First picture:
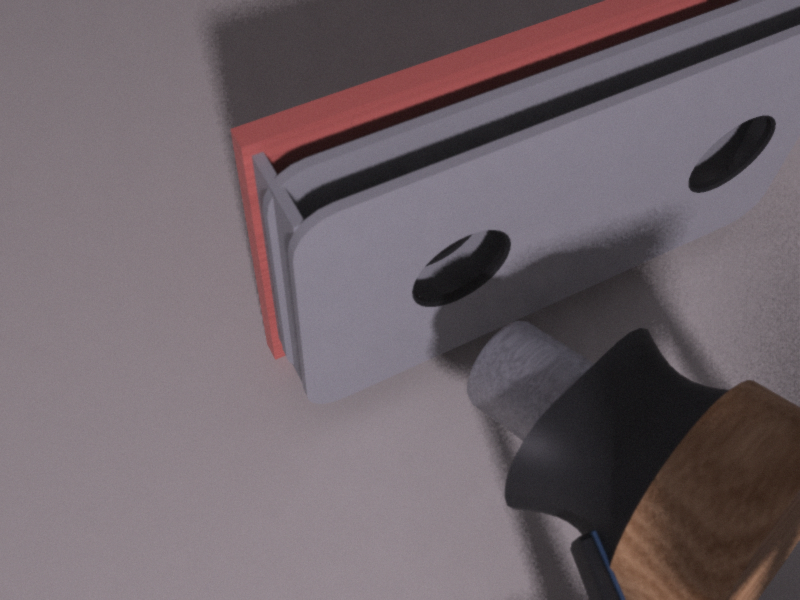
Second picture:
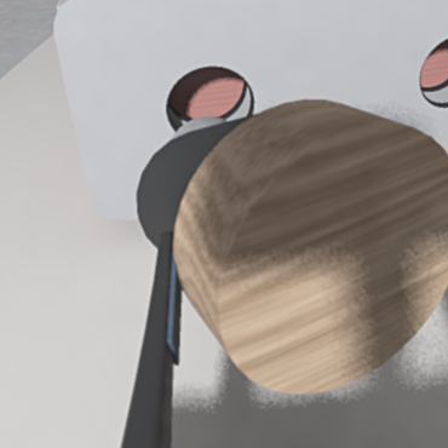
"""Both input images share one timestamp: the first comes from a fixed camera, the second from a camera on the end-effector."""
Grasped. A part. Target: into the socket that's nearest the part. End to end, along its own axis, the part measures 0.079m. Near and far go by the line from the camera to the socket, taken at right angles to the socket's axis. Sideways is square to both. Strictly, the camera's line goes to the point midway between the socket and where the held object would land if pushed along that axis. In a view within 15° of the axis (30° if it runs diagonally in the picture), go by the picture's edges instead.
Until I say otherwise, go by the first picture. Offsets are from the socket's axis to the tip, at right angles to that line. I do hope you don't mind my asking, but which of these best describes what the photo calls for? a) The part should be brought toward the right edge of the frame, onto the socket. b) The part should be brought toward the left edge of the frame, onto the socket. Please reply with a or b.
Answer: a

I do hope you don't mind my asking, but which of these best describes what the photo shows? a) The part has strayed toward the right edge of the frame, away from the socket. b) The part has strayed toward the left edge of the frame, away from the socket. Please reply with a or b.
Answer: b

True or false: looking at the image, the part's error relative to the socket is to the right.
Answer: False

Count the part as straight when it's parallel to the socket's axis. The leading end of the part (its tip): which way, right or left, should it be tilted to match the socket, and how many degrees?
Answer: Right, 20.4°

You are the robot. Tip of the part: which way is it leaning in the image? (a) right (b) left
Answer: b

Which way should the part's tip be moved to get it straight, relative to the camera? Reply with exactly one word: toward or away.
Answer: toward

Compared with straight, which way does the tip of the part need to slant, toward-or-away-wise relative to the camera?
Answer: Toward the camera
